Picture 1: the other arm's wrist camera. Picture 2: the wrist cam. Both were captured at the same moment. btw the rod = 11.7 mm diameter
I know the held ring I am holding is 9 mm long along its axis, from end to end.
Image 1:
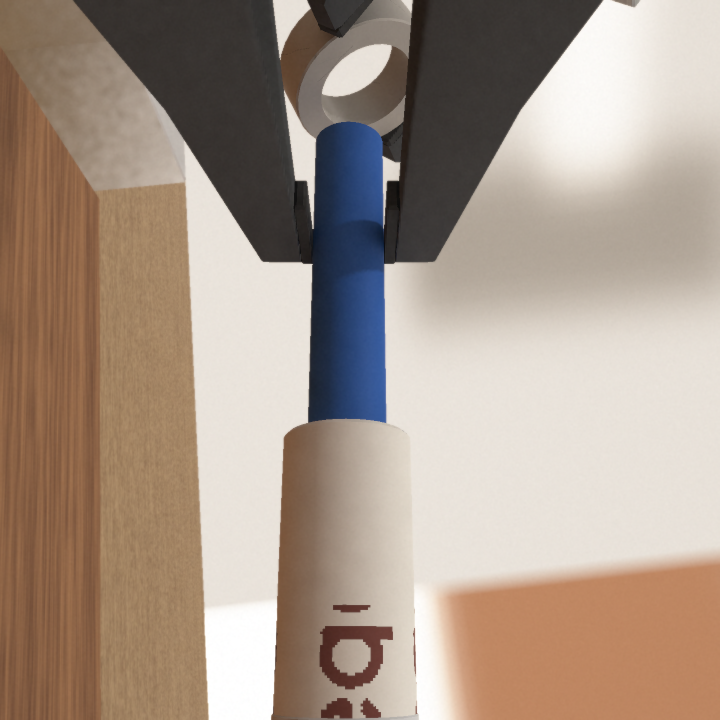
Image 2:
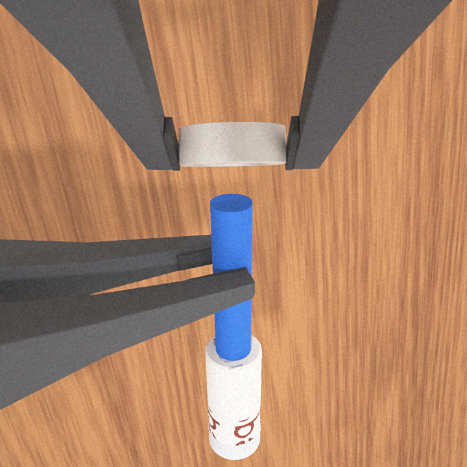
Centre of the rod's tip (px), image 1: [349, 144]
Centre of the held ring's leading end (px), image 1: [367, 88]
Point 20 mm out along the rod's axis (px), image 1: [349, 56]
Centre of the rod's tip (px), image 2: [231, 202]
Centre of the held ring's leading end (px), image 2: [232, 164]
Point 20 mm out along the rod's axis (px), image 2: [230, 131]
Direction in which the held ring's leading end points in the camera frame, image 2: [0.02, 0.99, 0.11]
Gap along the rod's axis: 12.2 mm
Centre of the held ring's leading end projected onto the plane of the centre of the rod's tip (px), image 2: [233, 207]
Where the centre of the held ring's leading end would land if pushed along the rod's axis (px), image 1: [367, 142]
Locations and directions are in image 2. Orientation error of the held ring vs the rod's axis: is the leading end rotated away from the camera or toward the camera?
Toward
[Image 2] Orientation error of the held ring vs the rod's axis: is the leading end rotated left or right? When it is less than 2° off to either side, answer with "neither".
neither
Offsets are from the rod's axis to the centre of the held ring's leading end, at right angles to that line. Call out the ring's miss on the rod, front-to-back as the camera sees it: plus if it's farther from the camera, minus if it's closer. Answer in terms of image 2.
-3.2 mm
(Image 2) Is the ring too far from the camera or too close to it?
Too close to the camera, by 3.2 mm.
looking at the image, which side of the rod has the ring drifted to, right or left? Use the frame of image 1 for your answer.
right
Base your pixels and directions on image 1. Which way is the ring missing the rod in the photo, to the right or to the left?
It's missing it to the right.
